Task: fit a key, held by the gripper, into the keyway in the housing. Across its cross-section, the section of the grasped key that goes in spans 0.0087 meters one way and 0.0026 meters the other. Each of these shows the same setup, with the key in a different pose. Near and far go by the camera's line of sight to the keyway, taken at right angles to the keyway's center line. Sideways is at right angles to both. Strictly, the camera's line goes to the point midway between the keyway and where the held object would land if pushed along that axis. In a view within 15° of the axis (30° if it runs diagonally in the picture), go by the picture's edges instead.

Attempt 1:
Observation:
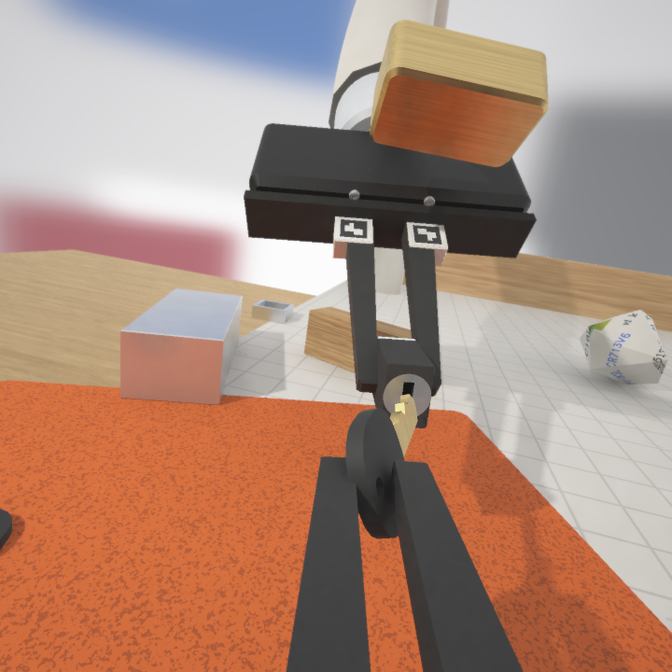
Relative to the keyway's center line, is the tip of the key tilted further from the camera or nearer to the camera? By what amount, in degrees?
Further, 11 degrees
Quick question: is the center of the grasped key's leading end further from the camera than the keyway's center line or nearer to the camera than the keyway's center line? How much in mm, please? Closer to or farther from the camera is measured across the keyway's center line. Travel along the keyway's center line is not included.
0.0 mm
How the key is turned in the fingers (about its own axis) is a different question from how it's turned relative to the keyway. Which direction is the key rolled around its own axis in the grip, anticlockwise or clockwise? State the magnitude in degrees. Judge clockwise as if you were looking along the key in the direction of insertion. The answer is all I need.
Anticlockwise, 24 degrees
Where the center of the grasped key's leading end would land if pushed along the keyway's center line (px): (407, 396)
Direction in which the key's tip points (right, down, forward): [0.33, -0.21, 0.92]

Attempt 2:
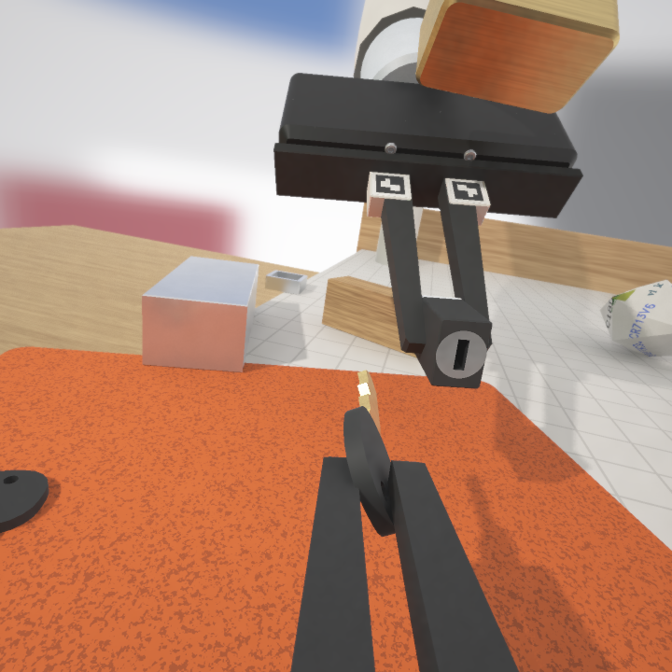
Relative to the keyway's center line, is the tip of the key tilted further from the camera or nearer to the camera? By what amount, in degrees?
Nearer, 4 degrees
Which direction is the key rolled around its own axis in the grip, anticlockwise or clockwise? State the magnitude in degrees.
Anticlockwise, 27 degrees
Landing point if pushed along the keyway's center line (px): (366, 376)
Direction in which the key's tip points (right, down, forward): [0.03, -0.41, 0.91]

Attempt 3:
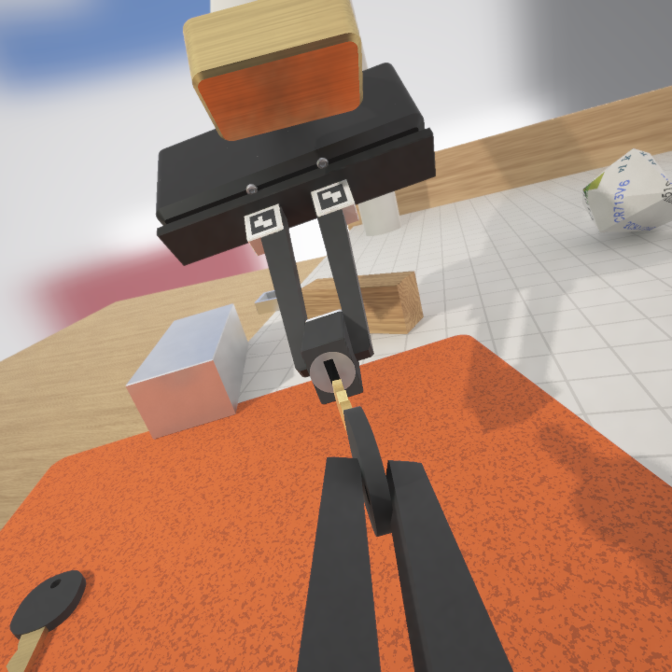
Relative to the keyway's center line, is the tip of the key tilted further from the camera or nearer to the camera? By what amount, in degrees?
Further, 2 degrees
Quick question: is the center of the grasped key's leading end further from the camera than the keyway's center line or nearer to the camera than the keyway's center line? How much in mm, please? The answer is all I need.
Nearer, 1.2 mm
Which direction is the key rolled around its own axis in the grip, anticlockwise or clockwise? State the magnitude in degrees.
Anticlockwise, 15 degrees
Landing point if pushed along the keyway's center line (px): (336, 369)
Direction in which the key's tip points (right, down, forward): [-0.16, -0.33, 0.93]

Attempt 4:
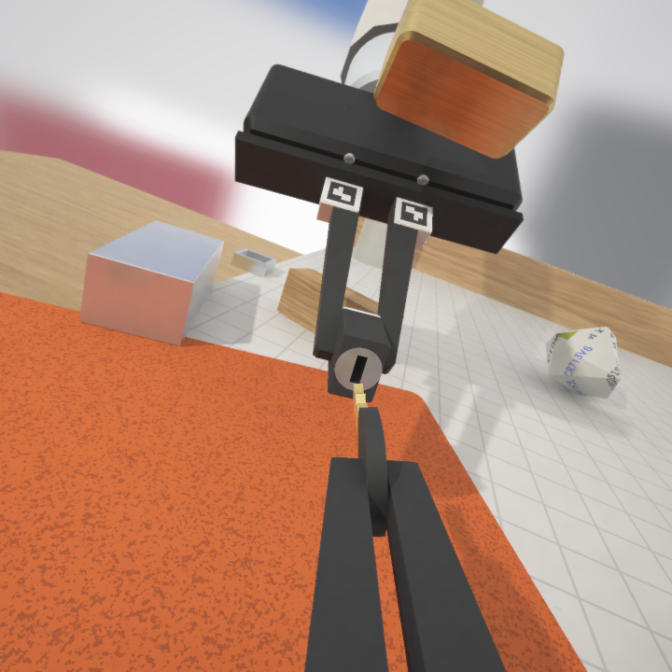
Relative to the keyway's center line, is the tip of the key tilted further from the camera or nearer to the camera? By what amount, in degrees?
Further, 3 degrees
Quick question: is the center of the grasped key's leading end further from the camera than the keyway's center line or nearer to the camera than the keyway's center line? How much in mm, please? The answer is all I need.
Further, 3.5 mm
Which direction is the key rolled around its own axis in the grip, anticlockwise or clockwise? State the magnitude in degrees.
Anticlockwise, 5 degrees
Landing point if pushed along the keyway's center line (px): (356, 380)
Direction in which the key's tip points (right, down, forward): [-0.02, -0.30, 0.95]

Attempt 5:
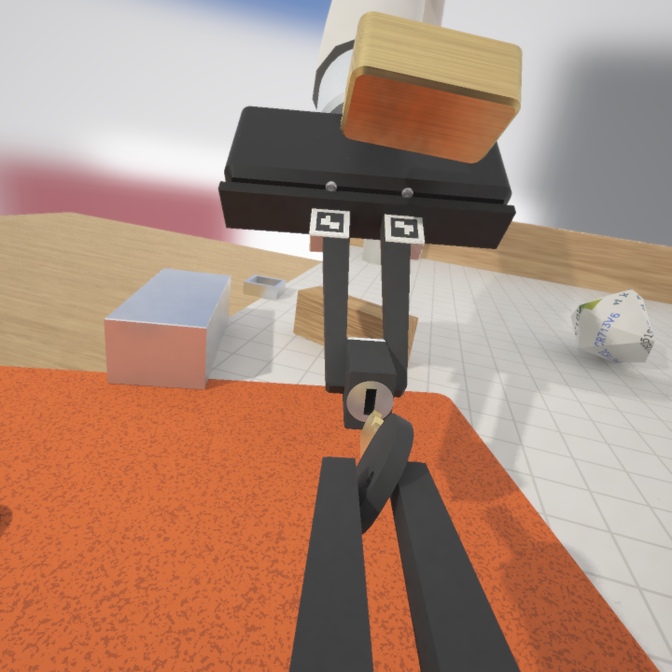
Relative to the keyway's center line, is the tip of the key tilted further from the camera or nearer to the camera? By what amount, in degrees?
Further, 17 degrees
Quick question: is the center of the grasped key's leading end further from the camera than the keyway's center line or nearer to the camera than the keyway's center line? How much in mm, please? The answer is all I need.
Further, 2.2 mm
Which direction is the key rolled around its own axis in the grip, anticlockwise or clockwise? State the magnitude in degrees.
Clockwise, 25 degrees
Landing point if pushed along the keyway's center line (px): (369, 408)
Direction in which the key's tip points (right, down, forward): [0.06, -0.07, 1.00]

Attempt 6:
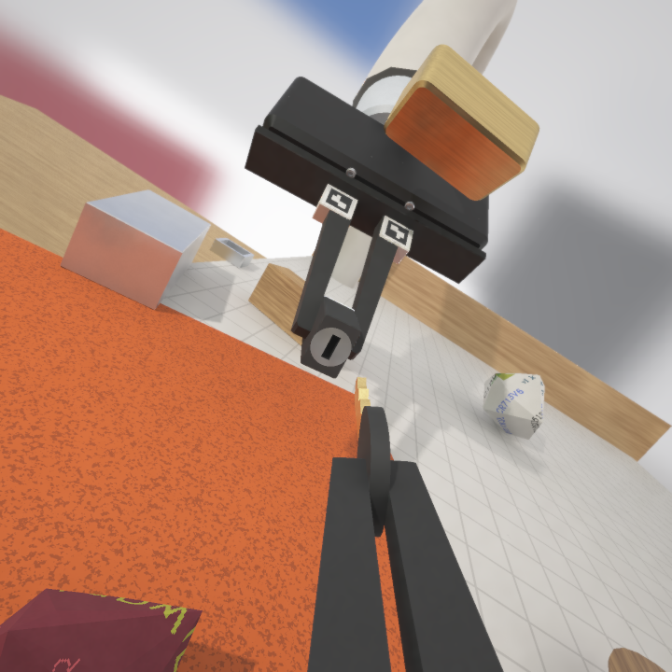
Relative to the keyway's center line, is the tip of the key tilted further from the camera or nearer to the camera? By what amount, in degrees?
Nearer, 2 degrees
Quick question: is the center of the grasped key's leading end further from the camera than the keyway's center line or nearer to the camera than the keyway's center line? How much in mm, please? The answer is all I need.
Further, 2.9 mm
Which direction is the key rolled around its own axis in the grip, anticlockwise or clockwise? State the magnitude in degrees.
0 degrees
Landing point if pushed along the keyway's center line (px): (351, 351)
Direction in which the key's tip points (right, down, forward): [-0.01, -0.35, 0.94]

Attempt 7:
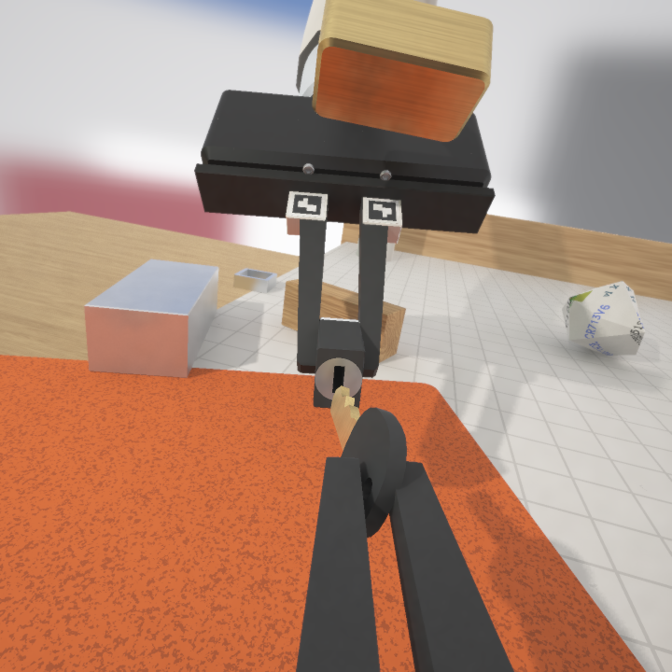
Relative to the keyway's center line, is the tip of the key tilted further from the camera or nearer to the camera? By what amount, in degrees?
Further, 4 degrees
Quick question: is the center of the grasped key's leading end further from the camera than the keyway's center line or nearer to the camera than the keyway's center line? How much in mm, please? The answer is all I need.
Further, 1.4 mm
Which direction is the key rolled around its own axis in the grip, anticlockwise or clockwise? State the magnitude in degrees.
Clockwise, 18 degrees
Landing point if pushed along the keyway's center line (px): (338, 383)
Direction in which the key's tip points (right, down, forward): [-0.15, -0.27, 0.95]

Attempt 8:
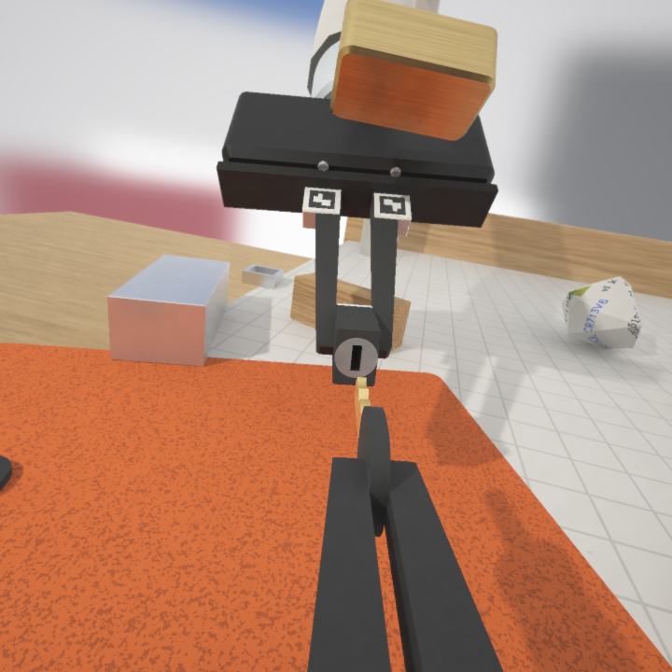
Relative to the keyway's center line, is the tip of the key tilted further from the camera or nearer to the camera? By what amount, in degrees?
0 degrees
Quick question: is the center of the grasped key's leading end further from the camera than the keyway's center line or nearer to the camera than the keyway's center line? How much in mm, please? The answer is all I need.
0.0 mm
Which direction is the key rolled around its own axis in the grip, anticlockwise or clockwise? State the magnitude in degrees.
0 degrees
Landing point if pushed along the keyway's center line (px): (356, 358)
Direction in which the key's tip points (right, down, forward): [-0.01, -0.35, 0.94]
